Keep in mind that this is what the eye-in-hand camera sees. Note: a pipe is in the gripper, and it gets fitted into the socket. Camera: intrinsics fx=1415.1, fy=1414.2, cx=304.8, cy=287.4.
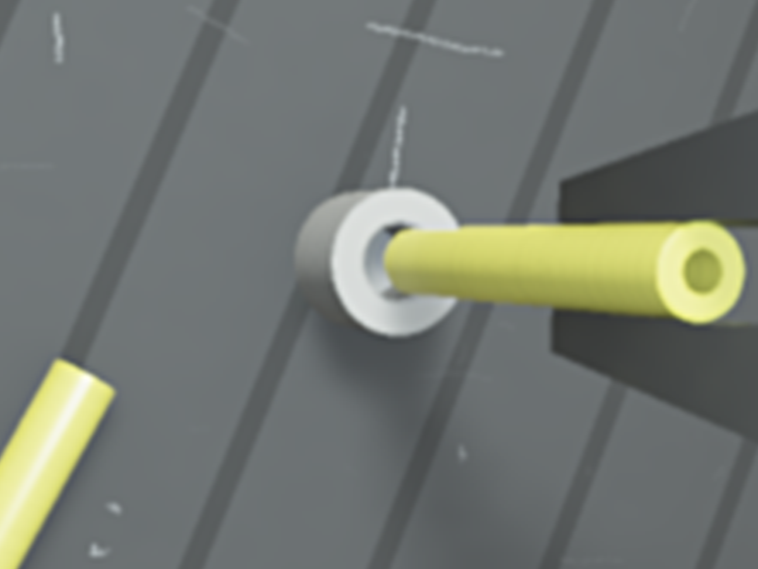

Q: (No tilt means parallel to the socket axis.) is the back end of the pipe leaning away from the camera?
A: no

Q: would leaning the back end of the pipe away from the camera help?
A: yes
